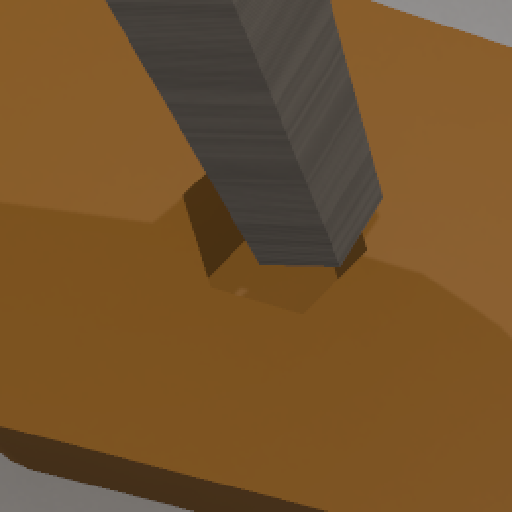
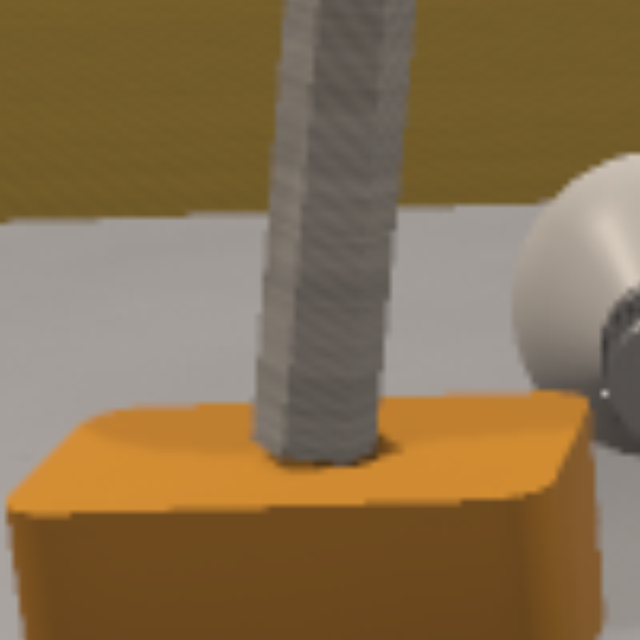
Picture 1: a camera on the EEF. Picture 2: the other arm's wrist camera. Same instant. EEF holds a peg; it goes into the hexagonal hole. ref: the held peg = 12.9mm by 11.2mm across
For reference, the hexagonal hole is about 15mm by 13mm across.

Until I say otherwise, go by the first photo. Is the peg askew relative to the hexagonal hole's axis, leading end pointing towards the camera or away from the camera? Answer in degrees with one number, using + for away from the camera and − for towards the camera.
-1

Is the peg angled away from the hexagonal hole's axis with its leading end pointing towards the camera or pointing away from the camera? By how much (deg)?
towards, 1 degree

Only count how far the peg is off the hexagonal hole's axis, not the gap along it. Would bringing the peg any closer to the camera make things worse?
No

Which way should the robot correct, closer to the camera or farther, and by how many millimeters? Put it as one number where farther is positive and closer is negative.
-1.9 mm

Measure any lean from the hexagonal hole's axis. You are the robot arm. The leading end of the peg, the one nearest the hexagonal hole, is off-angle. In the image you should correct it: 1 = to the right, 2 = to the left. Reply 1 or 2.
2

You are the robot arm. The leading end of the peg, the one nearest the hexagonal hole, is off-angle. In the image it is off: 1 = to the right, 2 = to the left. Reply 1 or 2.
1

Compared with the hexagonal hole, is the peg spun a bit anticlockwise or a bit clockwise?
anticlockwise

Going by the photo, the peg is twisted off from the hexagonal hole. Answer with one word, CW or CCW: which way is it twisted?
CCW

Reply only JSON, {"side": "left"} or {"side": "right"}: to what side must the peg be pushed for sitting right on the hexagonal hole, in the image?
{"side": "left"}

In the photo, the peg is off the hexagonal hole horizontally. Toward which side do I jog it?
The left side
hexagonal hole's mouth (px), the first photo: [276, 223]
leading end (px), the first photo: [301, 195]
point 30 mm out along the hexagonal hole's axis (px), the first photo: [272, 39]
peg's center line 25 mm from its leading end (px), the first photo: [231, 29]
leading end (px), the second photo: [313, 445]
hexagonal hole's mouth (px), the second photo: [333, 451]
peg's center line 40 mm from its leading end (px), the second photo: [345, 56]
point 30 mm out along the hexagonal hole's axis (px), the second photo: [304, 164]
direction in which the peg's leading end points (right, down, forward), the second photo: [-0.11, 0.91, 0.39]
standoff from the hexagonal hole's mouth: 1.3 mm
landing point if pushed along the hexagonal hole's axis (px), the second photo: [314, 458]
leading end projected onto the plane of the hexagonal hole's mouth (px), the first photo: [301, 201]

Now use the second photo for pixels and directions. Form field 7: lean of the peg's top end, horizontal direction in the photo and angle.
Right, 10°

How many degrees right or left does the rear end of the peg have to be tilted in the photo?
10° left.
